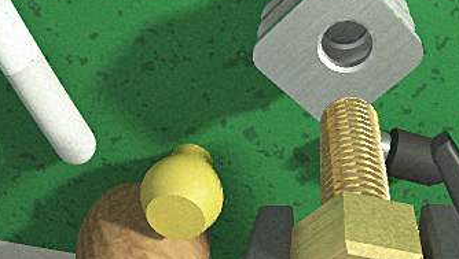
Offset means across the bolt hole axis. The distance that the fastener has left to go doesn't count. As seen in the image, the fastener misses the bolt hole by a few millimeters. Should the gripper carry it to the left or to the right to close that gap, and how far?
To the right, 1 mm

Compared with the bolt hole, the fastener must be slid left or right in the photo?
Right

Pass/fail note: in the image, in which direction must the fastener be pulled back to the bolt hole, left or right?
Right

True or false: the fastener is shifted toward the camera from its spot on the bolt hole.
False
